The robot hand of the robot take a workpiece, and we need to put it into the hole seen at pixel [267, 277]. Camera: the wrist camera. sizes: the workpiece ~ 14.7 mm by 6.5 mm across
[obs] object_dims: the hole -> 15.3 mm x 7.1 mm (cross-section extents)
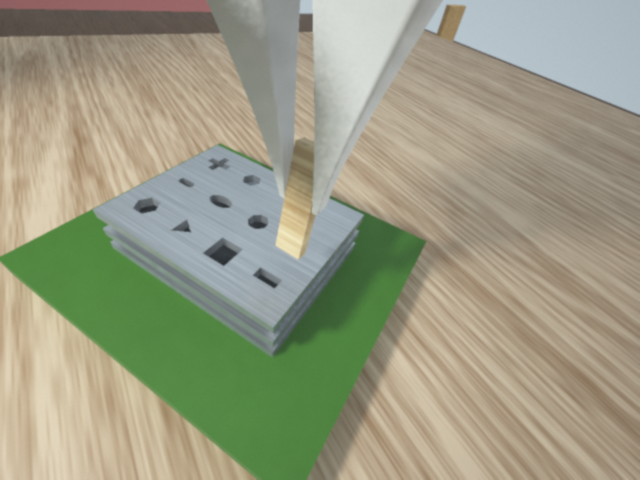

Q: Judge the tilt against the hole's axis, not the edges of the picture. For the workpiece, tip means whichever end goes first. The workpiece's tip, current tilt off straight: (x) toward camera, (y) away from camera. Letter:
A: x

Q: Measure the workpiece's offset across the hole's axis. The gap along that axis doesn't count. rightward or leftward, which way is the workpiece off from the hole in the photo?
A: rightward

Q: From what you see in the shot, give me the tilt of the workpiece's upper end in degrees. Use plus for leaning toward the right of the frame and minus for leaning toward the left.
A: 7°

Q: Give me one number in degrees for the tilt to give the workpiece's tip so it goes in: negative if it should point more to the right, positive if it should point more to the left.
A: -7°

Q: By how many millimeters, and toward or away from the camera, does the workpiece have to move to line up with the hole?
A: 2.2 mm toward the camera.

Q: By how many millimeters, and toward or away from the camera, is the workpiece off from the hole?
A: 2.2 mm away from the camera.
